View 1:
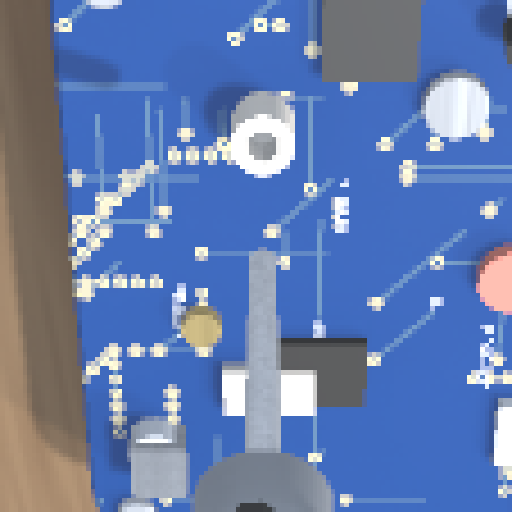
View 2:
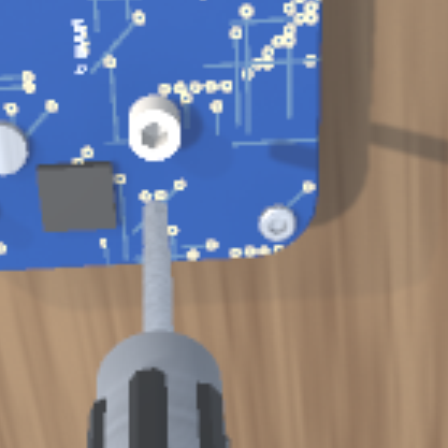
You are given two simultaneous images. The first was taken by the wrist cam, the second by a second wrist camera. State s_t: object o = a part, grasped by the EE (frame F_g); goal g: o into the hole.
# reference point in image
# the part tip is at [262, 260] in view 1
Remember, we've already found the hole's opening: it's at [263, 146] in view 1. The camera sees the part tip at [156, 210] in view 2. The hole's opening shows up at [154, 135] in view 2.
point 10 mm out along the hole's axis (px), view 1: [263, 202]
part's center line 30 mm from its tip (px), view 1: [262, 468]
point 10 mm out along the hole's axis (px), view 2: [155, 172]
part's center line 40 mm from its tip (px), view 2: [159, 416]
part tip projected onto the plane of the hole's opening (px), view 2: [154, 135]
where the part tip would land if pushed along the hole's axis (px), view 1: [262, 146]

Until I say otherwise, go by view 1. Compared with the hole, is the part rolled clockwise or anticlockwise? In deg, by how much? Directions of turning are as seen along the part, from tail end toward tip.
Unclear from this view: probably between 10° clockwise and 22° anticlockwise. A closer look or another angle would help.

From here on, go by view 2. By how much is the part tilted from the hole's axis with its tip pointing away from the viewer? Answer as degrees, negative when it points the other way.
0
